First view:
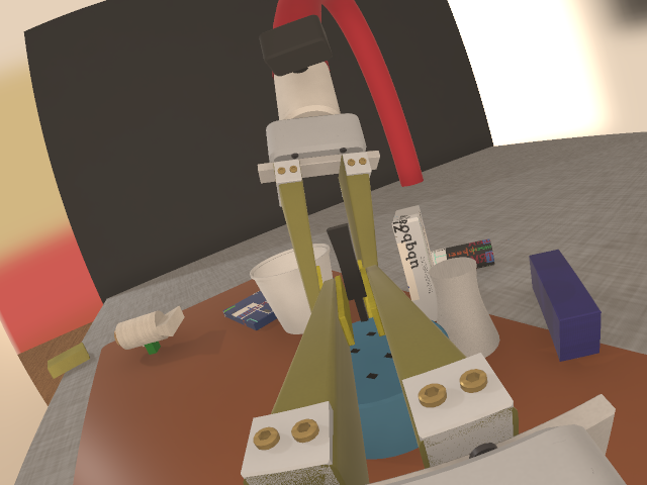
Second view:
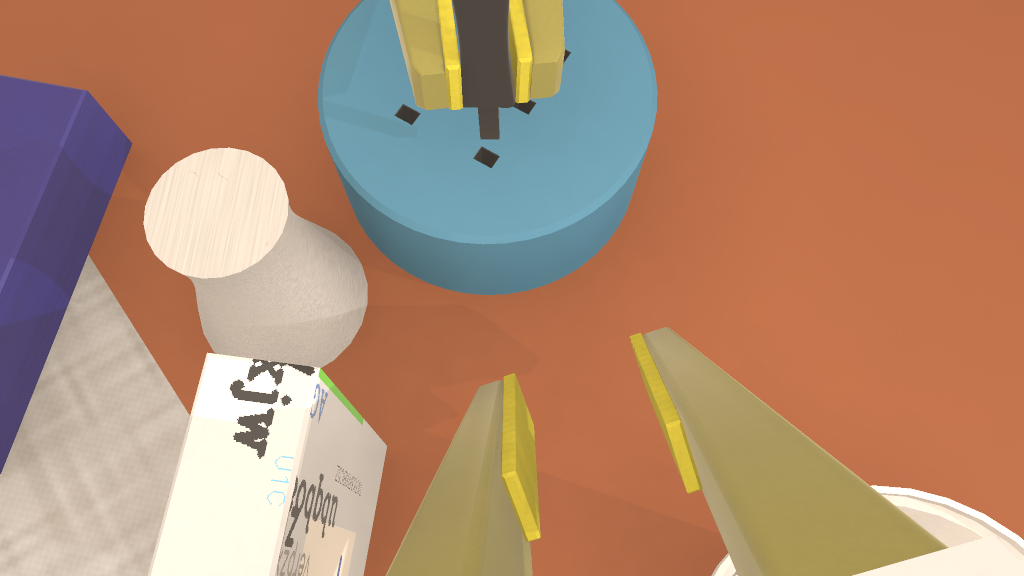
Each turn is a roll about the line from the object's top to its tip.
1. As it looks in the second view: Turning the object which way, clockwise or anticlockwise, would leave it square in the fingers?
Anticlockwise
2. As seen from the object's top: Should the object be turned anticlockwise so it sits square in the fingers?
Yes
